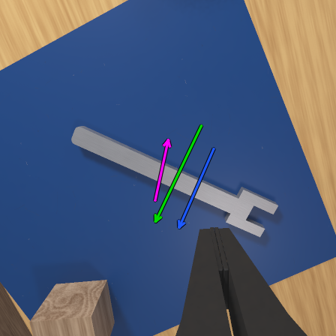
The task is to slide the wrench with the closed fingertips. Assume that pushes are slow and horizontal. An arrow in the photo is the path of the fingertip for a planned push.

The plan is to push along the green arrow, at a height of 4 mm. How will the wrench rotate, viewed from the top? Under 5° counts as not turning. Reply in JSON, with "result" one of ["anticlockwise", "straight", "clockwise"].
{"result": "anticlockwise"}
